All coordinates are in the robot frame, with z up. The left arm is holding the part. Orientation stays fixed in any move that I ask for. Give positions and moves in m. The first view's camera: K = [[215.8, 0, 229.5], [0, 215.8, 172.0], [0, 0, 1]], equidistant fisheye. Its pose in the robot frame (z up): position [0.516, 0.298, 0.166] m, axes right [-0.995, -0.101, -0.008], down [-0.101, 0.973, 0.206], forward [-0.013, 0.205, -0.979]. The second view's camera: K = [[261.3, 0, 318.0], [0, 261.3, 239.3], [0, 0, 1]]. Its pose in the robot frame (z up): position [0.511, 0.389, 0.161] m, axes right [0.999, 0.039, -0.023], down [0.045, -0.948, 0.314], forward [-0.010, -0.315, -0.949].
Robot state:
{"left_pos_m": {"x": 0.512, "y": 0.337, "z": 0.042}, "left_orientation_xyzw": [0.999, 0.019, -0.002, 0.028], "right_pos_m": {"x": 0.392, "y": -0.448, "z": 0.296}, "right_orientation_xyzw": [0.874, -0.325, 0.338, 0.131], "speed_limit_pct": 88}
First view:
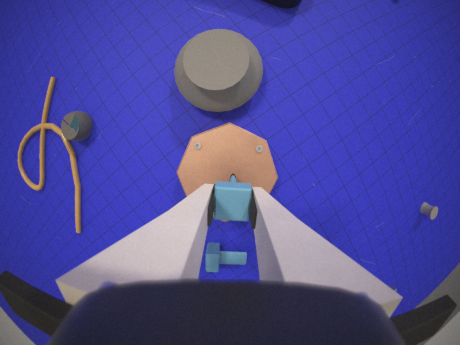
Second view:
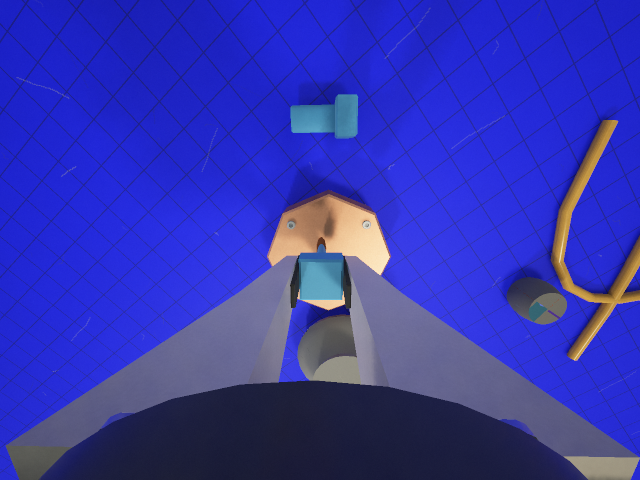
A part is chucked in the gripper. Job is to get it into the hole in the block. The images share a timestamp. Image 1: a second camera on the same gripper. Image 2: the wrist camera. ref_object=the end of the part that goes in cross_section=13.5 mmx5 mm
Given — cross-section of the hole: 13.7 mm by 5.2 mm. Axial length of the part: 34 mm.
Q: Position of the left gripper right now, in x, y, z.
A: {"x": 0.512, "y": 0.337, "z": 0.042}
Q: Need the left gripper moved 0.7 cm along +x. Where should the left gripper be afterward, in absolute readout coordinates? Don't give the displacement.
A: {"x": 0.519, "y": 0.337, "z": 0.042}
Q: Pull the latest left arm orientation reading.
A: [0.999, 0.019, -0.002, 0.028]
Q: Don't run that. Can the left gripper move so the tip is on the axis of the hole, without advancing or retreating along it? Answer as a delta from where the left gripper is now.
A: {"x": 0.000, "y": 0.001, "z": 0.000}
